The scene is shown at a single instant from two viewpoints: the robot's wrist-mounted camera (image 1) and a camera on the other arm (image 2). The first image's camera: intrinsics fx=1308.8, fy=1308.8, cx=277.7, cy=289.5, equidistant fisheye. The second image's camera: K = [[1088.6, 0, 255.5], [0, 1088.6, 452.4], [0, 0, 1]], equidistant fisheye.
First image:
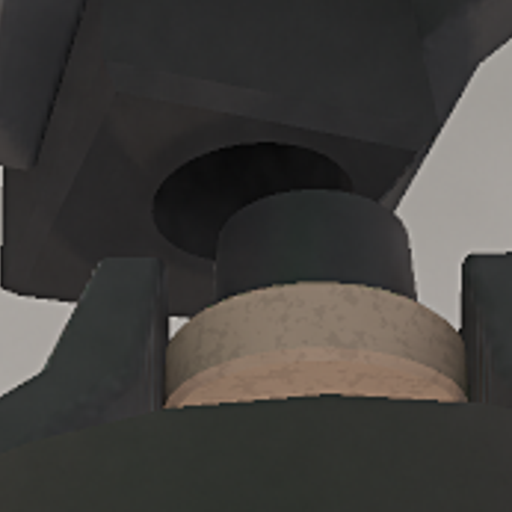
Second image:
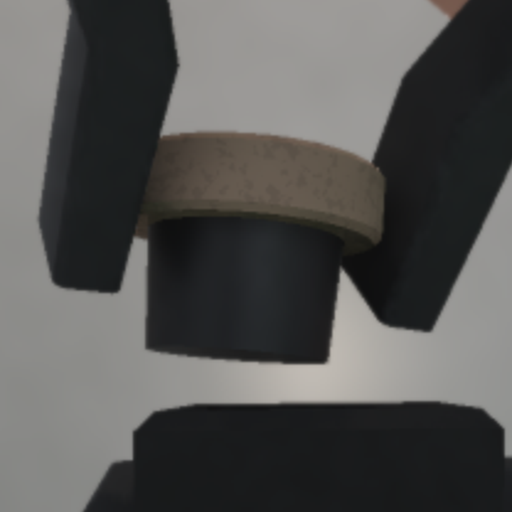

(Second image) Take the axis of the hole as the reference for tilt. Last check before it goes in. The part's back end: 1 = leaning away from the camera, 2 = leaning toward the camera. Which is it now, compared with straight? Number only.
1
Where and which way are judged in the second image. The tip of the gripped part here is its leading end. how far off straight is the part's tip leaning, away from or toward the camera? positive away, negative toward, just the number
-2°
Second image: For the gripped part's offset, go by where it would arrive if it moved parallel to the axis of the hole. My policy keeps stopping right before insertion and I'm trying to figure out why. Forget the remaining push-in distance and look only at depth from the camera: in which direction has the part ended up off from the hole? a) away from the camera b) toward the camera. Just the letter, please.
b
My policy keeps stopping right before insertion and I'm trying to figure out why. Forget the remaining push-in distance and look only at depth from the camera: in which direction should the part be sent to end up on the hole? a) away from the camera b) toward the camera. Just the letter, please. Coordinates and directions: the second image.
a
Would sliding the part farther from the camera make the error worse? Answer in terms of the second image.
No
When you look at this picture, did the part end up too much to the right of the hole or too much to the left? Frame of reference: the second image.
left
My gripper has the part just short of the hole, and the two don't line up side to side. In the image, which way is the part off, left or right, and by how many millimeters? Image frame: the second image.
Left, 7 mm
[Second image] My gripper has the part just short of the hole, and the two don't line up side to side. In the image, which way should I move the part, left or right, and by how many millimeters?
Right, 7 mm
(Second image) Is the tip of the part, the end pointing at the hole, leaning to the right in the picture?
No
